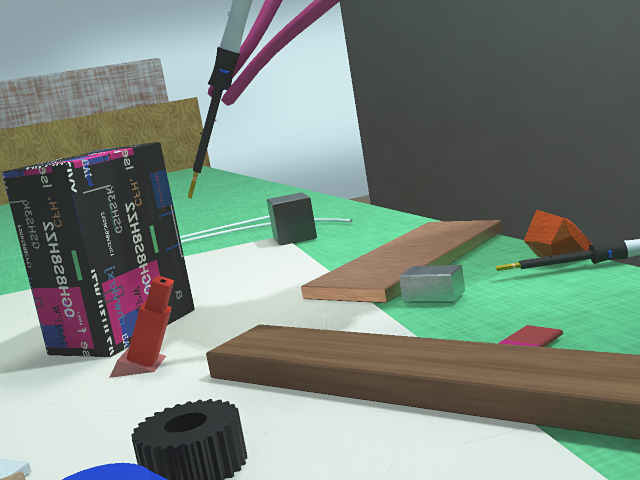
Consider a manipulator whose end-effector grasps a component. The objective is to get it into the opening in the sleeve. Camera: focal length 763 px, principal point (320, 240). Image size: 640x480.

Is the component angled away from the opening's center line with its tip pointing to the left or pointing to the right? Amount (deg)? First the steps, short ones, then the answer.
Tip at (189, 197)
50 mm back along its center line: (222, 76)
If it were straight, that would be at (222, 76)
The difference has a component of 0.0 px to the right
At about 2.61 px/mm, that's 0.0 / 2.61 = 0.0 mm
Its tail end leans asin(0.0 / 50) = 0° that way
Answer: 0 degrees
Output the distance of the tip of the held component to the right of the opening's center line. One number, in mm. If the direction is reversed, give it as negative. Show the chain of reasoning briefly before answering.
Tip at (189, 197), opening at (163, 280)
Gap along the axis ≈ 37.3 mm
Pushed straight in, it lands at (166, 282)
Its miss has a component of 3.9 px to the right
Scale that way ≈ 2.45 px/mm
Offset = 3.9 / 2.45 = 1.6 mm
Answer: 1.6
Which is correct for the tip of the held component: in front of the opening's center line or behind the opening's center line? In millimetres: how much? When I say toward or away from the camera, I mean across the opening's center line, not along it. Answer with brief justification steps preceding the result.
Tip at (189, 197), opening at (163, 280)
Gap along the axis ≈ 37.3 mm
Pushed straight in, it lands at (166, 282)
Its miss has a component of 0.3 px toward the viewer
Scale that way ≈ 0.8 px/mm
Offset = 0.3 / 0.8 = 0.4 mm
Answer: In front, 0.4 mm
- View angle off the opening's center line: 71 degrees
